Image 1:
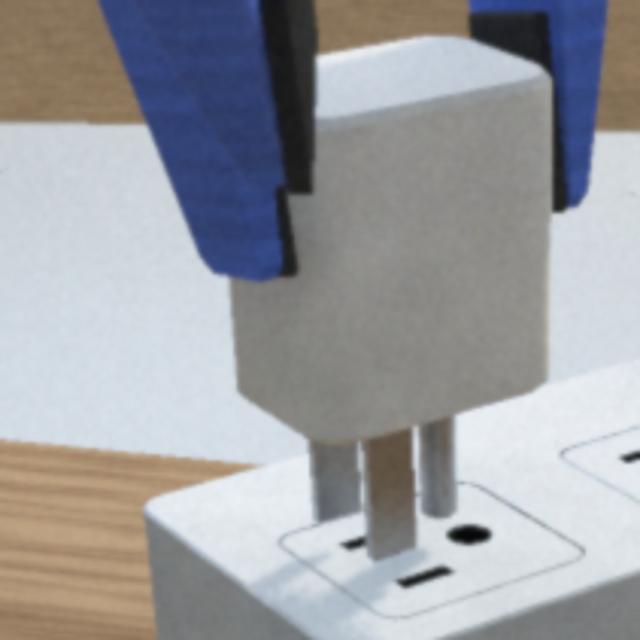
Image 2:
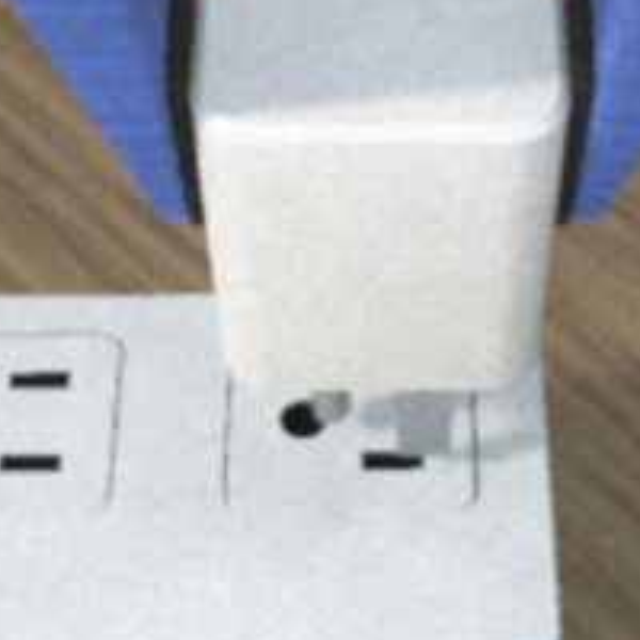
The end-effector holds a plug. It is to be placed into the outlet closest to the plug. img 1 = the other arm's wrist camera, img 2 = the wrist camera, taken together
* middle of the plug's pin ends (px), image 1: (399, 525)
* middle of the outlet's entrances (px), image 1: (430, 546)
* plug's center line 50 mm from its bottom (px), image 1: (384, 116)
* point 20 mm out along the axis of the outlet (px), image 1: (426, 395)
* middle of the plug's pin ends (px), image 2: (380, 410)
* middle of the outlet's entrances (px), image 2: (351, 418)
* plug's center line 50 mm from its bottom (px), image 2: (380, 78)
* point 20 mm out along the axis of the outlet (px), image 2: (348, 308)
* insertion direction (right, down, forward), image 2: [0.00, 0.48, 0.88]
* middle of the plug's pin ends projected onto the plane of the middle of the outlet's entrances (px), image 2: (380, 427)
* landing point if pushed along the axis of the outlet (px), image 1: (400, 550)
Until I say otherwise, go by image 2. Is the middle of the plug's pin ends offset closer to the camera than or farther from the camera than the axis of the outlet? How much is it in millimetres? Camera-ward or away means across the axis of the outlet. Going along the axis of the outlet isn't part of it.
closer, 1.4 mm
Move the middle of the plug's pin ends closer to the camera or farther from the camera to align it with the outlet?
farther
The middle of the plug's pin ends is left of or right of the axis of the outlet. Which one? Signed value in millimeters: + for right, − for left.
+3.6
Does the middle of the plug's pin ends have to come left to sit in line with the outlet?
yes
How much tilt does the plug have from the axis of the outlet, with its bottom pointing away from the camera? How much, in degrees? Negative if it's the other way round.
0
